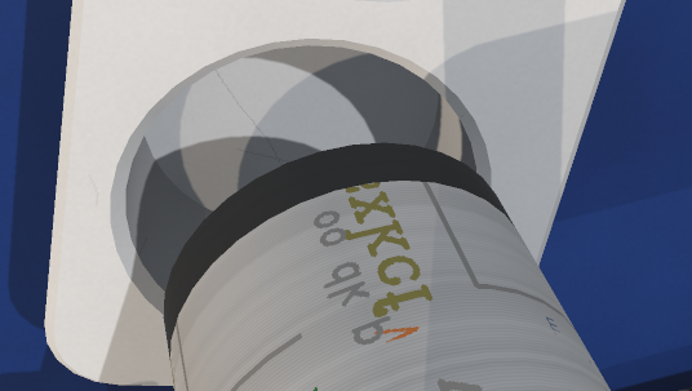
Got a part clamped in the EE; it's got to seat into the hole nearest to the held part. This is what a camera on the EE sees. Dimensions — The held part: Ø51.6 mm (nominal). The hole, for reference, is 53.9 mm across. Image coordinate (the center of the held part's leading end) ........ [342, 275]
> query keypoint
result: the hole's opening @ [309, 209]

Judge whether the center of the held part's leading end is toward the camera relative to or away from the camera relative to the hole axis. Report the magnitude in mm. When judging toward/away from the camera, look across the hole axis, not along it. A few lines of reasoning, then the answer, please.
Leading end at [342, 275], hole at [309, 209]
Gap along the axis ≈ 9.7 mm
Pushed straight in, it lands at [335, 236]
Its miss has a component of 31.6 px away from the camera
Scale that way ≈ 5.27 px/mm
Offset = 31.6 / 5.27 = 6.0 mm
=> 6.0 mm away
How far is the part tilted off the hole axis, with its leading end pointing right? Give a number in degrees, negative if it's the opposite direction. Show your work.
Leading end at [342, 275]
20 mm back along its center line: [379, 378]
If it were straight, that would be at [359, 369]
The difference has a component of 19.0 px right
At about 7.64 px/mm, that's 19.0 / 7.64 = 2.5 mm
Its tail end leans asin(2.5 / 20) = 7° that way, so its leading end points left
=> -7
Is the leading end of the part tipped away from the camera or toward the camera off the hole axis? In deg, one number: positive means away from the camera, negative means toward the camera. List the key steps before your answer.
Leading end at [342, 275]
20 mm back along its center line: [379, 378]
If it were straight, that would be at [359, 369]
The difference has a component of 15.0 px away from the camera
At about 5.63 px/mm, that's 15.0 / 5.63 = 2.7 mm
Its tail end leans asin(2.7 / 20) = 8° that way, so its leading end points toward the camera
=> -8
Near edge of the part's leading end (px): [326, 152]
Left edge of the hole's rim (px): [129, 242]
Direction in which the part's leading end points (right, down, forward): [-0.35, -0.54, 0.76]
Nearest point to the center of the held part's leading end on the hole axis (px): [315, 247]
